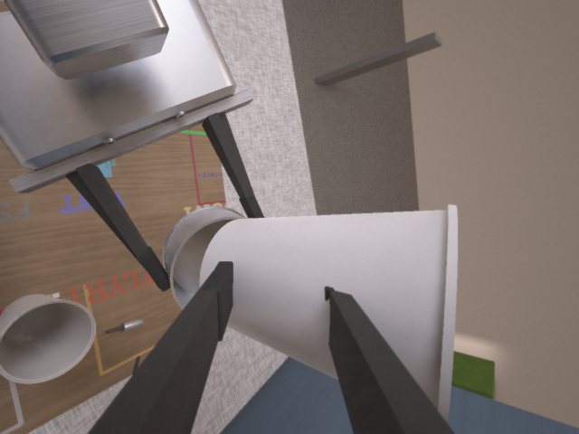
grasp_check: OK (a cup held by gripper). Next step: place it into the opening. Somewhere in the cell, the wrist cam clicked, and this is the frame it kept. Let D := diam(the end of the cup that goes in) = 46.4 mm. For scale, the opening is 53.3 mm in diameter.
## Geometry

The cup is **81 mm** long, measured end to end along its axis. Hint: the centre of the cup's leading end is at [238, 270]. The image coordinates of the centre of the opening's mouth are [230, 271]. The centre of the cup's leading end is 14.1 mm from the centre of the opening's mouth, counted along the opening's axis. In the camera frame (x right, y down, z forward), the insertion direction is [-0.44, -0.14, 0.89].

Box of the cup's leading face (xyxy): [199, 219, 266, 323]
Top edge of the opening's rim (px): [228, 219]
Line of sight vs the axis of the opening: 25°
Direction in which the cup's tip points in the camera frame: [-0.86, -0.05, 0.50]
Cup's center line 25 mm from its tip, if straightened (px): [258, 291]
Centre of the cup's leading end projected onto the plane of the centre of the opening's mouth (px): [230, 261]
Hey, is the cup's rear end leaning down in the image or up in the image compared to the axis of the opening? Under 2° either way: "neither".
neither
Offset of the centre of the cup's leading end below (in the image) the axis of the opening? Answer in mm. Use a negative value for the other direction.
-5
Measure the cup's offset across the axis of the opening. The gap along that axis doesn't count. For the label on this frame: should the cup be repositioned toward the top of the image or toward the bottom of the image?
Bottom
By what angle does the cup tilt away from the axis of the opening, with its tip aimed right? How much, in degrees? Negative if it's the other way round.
-34
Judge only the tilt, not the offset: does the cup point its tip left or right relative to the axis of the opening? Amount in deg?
Left, 34°
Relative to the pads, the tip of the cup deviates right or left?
Left
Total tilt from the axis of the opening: 34°
